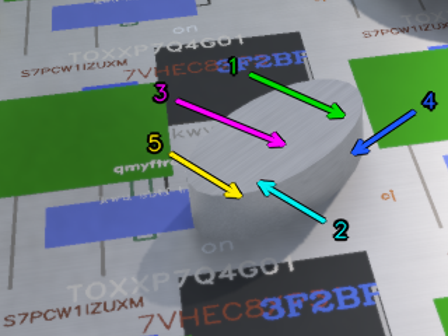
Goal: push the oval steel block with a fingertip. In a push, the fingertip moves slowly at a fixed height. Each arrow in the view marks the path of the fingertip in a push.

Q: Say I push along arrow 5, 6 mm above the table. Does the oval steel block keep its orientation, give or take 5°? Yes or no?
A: No
